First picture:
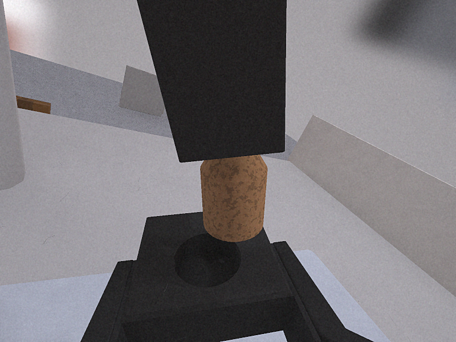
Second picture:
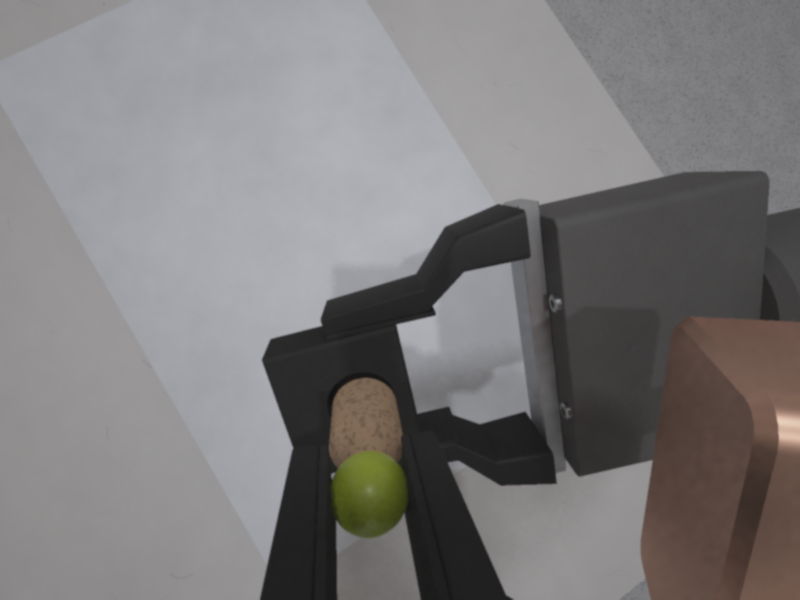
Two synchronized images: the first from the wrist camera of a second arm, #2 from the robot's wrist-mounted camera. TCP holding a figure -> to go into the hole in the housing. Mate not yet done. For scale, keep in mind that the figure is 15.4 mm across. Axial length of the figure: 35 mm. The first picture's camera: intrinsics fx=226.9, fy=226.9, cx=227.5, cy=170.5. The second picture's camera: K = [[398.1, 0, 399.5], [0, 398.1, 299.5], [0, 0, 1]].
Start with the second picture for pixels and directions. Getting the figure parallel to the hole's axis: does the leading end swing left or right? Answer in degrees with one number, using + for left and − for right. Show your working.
Leading end at [364, 405]
30 mm back along its center line: [369, 499]
If it were straight, that would be at [376, 497]
The difference has a component of 6.9 px left
At about 5.87 px/mm, that's 6.9 / 5.87 = 1.2 mm
Its rear end leans asin(1.2 / 30) = 2° that way, so its leading end points right
Answer: 2
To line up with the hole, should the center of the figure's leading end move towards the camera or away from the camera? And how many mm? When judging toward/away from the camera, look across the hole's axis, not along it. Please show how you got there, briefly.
The second picture: leading end at [364, 405], hole at [361, 403]
The first picture: leading end at [233, 222], hole at [207, 256]
Let g be the gap along the axis, d the offset away from the second picture's camera, and s the offset to the right in the second picture
s ≈ 0.7 mm
In the second picture it looks 0.6 mm out along the axis: 0.51 g + 0.86 d = 0.6
In the first picture it looks 7.7 mm out along the axis: 0.67 g + 0.07 d - 0.74 s = 7.7
Solving: g = 13.0 mm, d = -7.0 mm
Answer: away, 7.0 mm
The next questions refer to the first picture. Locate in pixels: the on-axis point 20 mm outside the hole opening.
[204, 199]
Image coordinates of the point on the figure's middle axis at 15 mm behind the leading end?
[233, 170]
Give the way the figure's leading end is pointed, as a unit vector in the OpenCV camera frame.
[0.00, 0.90, 0.43]
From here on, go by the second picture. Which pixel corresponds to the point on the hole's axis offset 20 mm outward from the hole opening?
[367, 448]
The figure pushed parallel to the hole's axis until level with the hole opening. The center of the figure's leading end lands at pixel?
[361, 380]
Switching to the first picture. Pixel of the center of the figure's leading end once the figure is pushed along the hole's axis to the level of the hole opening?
[232, 258]
